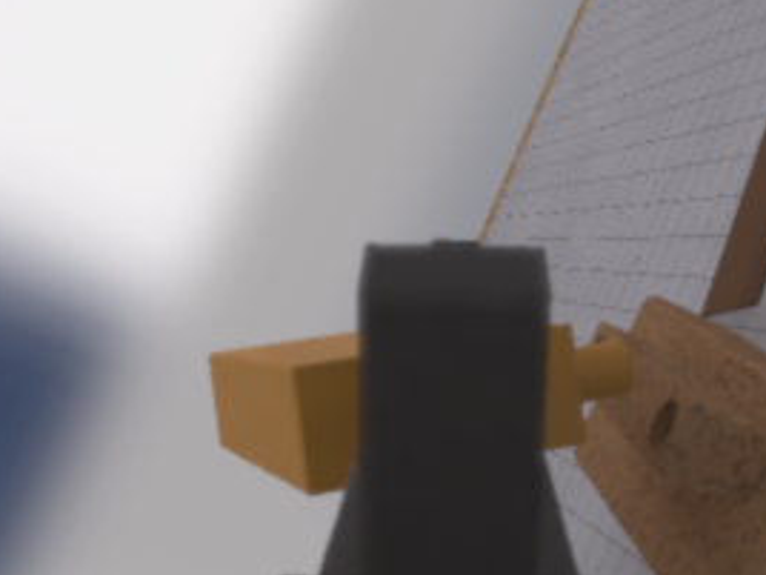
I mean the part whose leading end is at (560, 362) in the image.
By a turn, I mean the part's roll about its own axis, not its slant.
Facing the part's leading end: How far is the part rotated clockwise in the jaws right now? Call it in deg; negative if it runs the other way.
24
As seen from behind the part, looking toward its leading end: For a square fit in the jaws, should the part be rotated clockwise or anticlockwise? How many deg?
Clockwise, 24°
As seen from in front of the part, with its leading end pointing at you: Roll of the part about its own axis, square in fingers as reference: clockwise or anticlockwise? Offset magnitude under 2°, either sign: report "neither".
Clockwise
